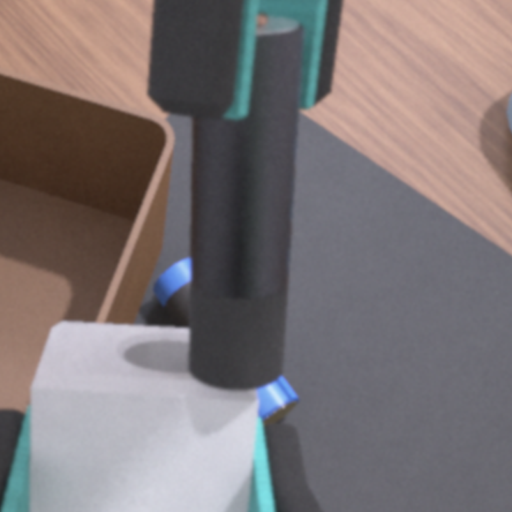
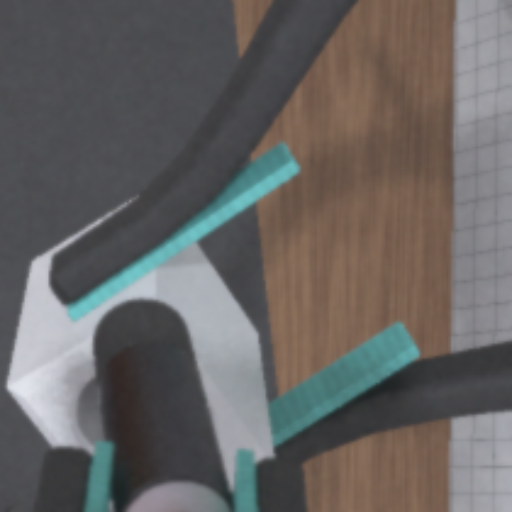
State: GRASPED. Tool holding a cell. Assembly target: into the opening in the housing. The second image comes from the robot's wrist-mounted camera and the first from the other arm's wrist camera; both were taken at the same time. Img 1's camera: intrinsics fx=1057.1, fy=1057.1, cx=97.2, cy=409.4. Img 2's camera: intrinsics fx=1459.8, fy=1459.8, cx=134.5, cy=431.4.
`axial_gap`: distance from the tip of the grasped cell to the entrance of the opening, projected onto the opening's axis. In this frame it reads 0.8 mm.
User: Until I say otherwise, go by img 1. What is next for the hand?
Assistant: Swing the cell's back end 3 degrees right and 5 degrees away from the camera, pivoting on its tip. Shift the cell 10 mm left and 8 mm away from the camera. Then guide it straight in.
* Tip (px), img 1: (235, 370)
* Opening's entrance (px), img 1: (172, 351)
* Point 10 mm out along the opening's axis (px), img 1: (176, 291)
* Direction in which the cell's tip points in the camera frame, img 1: [0.03, 0.88, 0.48]
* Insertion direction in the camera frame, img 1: [-0.03, 0.91, 0.41]
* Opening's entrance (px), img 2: (128, 416)
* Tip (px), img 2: (140, 341)
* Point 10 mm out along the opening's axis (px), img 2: (126, 449)
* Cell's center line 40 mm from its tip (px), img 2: (168, 484)
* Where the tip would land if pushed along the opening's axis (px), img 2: (141, 339)
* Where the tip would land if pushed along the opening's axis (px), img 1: (235, 375)
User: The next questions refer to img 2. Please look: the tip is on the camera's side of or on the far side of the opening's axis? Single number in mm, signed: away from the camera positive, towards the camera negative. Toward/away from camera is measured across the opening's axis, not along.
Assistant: -13
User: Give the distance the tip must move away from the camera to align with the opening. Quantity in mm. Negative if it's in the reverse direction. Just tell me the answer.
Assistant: 13
